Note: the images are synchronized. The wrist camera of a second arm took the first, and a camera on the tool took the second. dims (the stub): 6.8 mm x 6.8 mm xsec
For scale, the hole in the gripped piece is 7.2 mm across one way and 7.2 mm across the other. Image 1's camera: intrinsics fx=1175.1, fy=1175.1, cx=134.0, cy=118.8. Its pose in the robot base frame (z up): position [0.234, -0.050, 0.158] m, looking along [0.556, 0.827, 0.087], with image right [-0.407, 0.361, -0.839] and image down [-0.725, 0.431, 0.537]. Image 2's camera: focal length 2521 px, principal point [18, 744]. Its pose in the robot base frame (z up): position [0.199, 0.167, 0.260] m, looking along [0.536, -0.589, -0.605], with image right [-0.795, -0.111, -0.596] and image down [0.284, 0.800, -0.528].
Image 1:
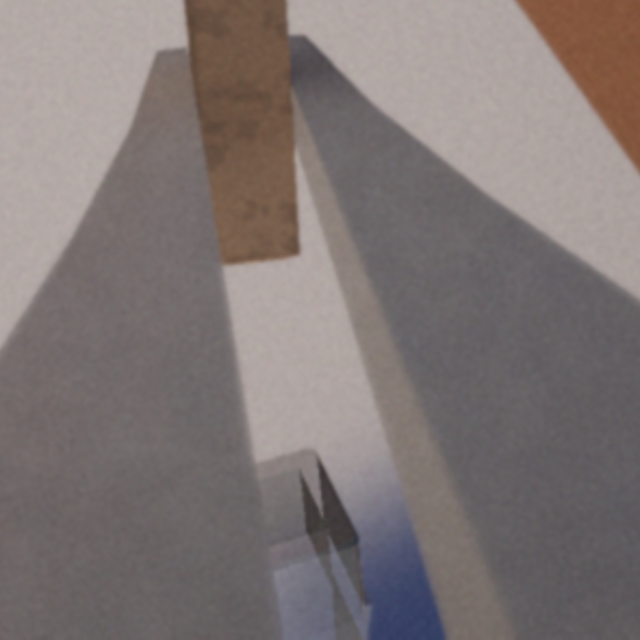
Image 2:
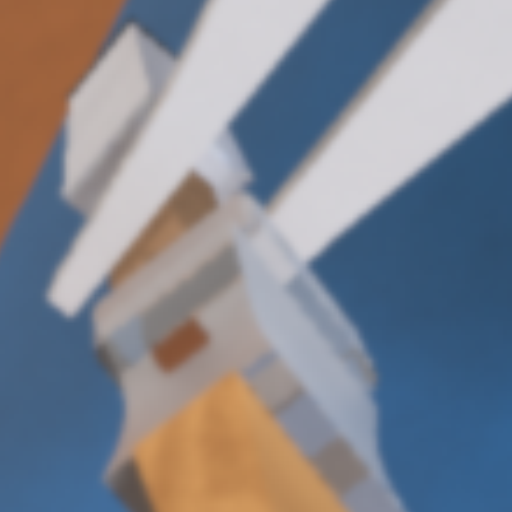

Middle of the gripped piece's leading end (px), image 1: [275, 508]
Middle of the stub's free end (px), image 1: [252, 246]
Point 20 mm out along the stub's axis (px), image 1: [266, 428]
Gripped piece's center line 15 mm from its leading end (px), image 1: [288, 612]
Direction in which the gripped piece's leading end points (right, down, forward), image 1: [-0.15, -0.84, -0.53]
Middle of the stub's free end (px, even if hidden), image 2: [179, 286]
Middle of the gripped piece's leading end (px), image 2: [225, 324]
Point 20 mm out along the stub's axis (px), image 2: [190, 338]
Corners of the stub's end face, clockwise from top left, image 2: [175, 243], [223, 282], [183, 330], [135, 291]
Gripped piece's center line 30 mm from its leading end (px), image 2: [262, 461]
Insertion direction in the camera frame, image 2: [0.03, -0.33, 0.94]
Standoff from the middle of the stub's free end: 27 mm
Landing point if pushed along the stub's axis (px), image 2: [205, 255]
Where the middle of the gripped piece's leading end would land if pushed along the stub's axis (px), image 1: [256, 267]

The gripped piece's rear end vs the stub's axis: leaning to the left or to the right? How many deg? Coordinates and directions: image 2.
Right, 0.5°

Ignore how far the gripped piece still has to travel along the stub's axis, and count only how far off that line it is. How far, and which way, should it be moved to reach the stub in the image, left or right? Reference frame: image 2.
2 mm left

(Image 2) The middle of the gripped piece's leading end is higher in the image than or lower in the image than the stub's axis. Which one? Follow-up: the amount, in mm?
Higher, 2 mm

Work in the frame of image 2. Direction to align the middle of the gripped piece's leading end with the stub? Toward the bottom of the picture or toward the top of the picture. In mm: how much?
Down, 2 mm

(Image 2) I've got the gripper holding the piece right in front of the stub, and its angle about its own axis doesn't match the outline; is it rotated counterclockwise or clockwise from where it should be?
It's rotated 11.9° clockwise from where it should be.

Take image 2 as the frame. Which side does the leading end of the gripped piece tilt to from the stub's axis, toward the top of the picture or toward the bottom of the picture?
Up

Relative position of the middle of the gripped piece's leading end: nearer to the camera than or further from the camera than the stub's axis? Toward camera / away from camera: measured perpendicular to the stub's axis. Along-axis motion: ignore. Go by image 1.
Nearer
